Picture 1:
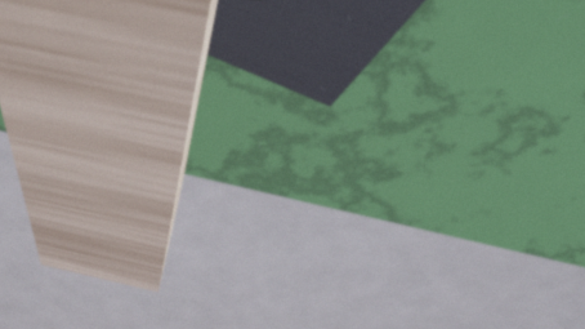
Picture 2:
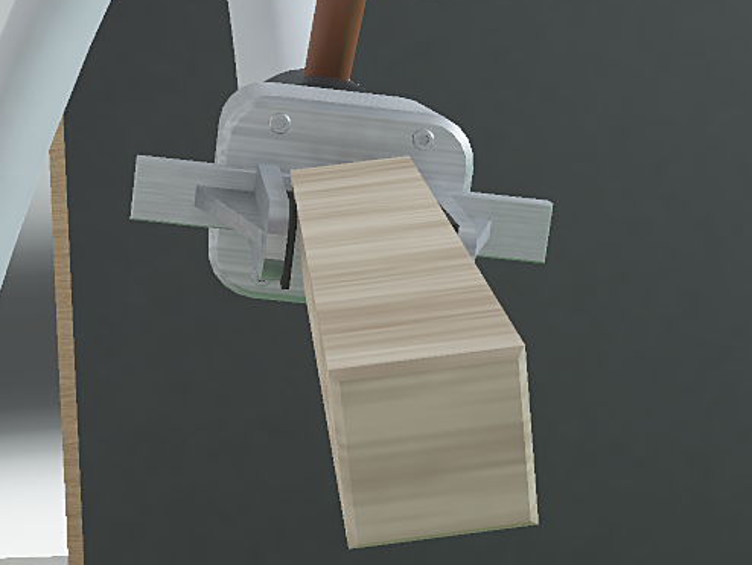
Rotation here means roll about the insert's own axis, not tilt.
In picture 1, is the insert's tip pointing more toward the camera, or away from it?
away

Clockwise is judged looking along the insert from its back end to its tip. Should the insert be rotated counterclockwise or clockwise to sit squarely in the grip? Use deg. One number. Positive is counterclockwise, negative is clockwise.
14

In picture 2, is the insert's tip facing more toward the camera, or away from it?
toward
